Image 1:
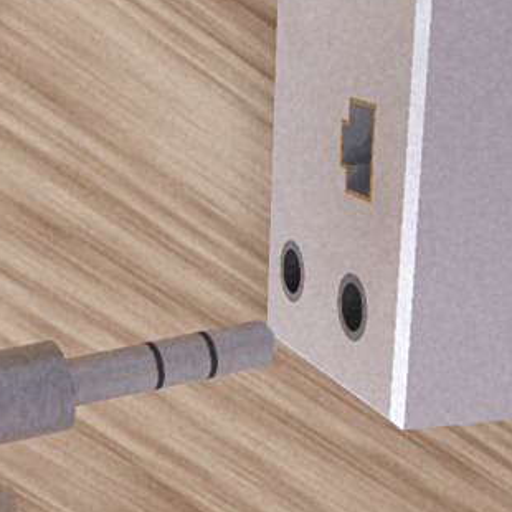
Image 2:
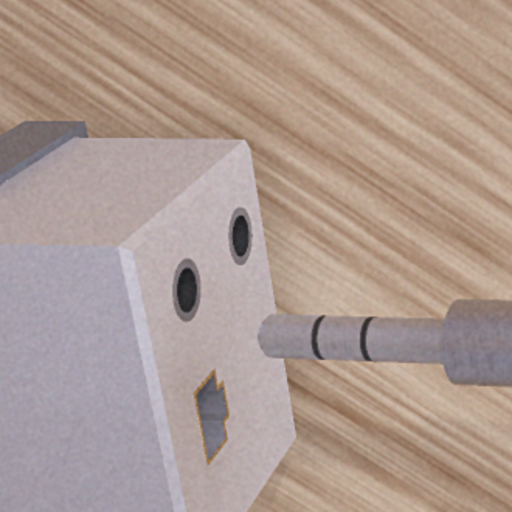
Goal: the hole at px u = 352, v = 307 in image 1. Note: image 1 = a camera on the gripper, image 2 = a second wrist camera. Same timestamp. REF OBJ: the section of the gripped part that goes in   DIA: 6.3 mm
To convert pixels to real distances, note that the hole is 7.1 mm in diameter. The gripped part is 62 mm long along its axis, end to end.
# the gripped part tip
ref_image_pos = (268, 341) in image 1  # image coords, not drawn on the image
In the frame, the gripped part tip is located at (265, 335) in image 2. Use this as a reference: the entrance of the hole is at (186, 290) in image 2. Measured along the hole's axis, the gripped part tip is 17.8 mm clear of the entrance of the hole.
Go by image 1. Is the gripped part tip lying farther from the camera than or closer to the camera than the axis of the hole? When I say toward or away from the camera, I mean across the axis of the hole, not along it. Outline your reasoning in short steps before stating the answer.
Image 1: leading end at (268, 341), hole at (352, 307)
Image 2: leading end at (265, 335), hole at (186, 290)
Let g be the gap along the axis, d the offset away from image 1's camera, and s the offset downward in image 1
s ≈ 3.7 mm
In image 1 it looks 10.9 mm out along the axis: 0.91 g + 0.41 d = 10.9
In image 2 it looks 6.3 mm across the axis (down is positive): -0.68 d - 0.73 s = 6.3
Solving: g = 17.9 mm, d = -13.2 mm
Answer: Closer

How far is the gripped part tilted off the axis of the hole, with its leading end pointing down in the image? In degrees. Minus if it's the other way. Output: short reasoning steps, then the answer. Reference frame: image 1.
Leading end at (268, 341)
30 mm back along its center line: (57, 385)
If it were straight, that would be at (47, 361)
The difference has a component of 23.9 px down in the image
At about 7.68 px/mm, that's 23.9 / 7.68 = 3.1 mm
Its rear end leans asin(3.1 / 30) = 6° that way, so its leading end points up in the image
Answer: -6

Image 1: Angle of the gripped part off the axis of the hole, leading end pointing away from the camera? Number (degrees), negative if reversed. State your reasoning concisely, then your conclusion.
If it were straight, the gripped part would be seen about 69° from end-on
It's seen about 63° from end-on
Its rear end leans 69 - 63 = 6° closer to the camera, so its leading end points farther from the camera
Answer: 6

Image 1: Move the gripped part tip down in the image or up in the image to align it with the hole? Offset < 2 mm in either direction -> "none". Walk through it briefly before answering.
Leading end at (268, 341), hole at (352, 307)
Gap along the axis ≈ 17.8 mm
Pushed straight in, it lands at (396, 330)
Its miss has a component of 26.6 px down in the image
Scale that way ≈ 7.2 px/mm
Offset = 26.6 / 7.2 = 3.7 mm
Answer: Up
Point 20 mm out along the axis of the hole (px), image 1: (216, 319)
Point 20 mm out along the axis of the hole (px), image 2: (311, 293)
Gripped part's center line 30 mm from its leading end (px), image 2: (458, 342)
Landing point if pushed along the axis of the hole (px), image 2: (148, 332)

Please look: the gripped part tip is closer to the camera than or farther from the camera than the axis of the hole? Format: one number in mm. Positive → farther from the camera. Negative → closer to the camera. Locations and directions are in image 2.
-12.2

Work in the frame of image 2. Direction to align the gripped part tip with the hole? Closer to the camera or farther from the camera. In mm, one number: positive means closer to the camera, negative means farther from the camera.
-12.2
